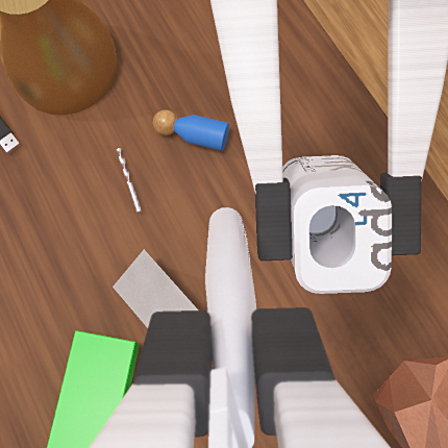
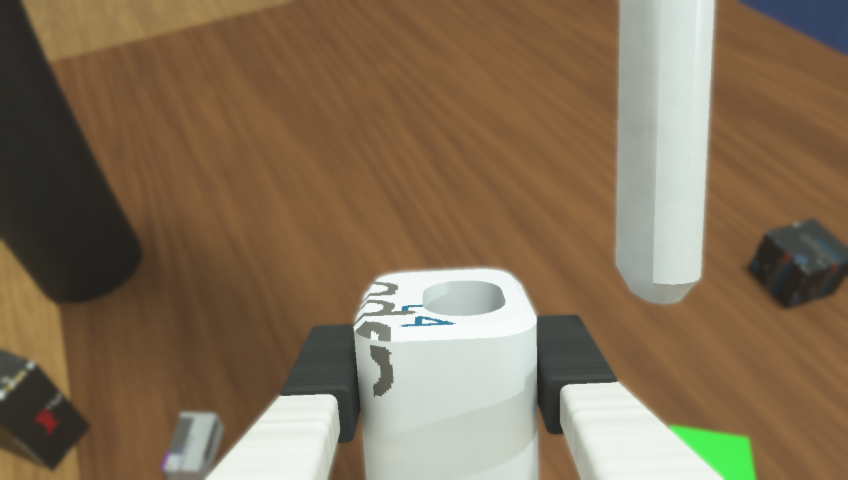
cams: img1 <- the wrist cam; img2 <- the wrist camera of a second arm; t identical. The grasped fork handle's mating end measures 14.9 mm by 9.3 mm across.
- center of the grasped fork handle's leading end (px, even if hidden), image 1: (228, 229)
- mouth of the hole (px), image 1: (332, 237)
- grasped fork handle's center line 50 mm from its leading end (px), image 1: (230, 291)
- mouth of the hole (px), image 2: (463, 296)
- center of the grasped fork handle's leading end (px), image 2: (655, 294)
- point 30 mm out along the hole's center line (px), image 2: (455, 106)
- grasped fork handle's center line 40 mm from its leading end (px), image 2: (664, 21)
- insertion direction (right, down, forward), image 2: [0.05, 0.97, 0.22]
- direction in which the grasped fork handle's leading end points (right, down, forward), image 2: [0.06, 0.97, 0.24]
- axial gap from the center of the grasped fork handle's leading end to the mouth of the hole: 0 mm
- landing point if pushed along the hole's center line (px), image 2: (655, 295)
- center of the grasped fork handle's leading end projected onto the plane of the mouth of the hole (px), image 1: (228, 229)
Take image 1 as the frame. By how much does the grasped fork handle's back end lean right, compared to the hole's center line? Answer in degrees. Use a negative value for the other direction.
+1
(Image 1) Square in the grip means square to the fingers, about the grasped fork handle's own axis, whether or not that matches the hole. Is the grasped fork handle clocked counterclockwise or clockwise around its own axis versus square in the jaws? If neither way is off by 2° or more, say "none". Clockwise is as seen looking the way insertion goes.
counterclockwise
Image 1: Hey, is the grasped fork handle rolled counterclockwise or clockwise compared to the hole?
counterclockwise
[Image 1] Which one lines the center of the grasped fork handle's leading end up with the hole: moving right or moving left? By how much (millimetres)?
right, 28 mm
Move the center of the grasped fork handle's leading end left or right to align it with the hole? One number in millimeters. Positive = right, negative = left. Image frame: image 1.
+28
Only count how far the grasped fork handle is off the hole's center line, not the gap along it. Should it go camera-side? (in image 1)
No.
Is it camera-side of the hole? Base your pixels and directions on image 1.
Yes.
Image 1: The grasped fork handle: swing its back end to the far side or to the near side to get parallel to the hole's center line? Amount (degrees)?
far side, 1°
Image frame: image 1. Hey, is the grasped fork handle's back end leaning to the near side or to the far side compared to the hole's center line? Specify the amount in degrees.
near side, 1°
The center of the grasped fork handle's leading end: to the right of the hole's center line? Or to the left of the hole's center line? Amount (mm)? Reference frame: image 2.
right, 30 mm
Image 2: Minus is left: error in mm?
30 mm
